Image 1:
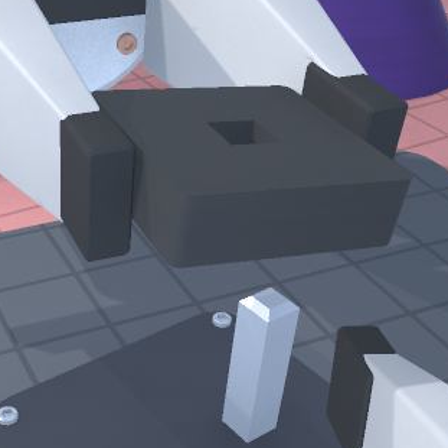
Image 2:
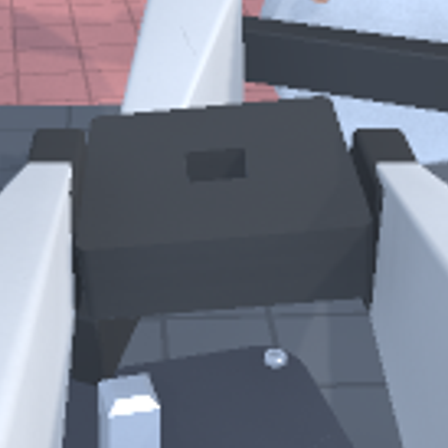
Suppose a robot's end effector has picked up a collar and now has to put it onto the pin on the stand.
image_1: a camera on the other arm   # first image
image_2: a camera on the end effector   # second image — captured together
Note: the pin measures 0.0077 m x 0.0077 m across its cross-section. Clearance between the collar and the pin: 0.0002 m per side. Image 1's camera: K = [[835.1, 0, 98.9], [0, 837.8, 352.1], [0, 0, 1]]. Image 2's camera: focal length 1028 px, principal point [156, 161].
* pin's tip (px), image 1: [270, 298]
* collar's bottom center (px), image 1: [229, 198]
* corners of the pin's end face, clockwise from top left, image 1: [251, 295], [271, 287], [289, 300], [269, 309]
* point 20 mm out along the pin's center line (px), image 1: [287, 199]
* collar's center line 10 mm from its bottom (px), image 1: [242, 136]
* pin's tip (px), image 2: [128, 387]
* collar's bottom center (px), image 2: [221, 231]
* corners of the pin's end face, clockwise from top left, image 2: [109, 379], [140, 374], [148, 395], [116, 400]
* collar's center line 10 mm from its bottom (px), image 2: [216, 168]
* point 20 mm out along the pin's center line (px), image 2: [127, 273]
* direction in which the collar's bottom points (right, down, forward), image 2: [0.10, 0.87, 0.48]
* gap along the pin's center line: 24.6 mm
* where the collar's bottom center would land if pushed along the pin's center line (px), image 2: [215, 371]
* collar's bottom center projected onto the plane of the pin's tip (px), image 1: [213, 324]

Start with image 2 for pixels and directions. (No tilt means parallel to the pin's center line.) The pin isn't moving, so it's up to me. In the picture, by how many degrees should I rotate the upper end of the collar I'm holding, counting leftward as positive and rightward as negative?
-6°

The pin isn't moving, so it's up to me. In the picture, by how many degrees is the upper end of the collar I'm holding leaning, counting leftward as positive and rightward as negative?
6°

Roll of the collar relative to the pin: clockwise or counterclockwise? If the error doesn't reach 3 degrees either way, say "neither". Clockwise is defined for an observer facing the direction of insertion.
clockwise

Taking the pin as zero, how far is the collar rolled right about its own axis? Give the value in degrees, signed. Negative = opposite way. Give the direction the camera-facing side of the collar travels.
-14

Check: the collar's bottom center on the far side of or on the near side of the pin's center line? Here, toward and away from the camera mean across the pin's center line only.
far side

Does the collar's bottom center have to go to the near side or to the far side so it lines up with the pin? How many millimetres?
3.9 mm to the near side

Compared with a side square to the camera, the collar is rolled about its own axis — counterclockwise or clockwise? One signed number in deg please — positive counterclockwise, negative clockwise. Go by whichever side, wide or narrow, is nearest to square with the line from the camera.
1

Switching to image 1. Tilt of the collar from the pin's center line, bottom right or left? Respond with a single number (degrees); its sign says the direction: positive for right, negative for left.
-5

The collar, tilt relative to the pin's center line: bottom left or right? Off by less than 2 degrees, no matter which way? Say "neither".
left
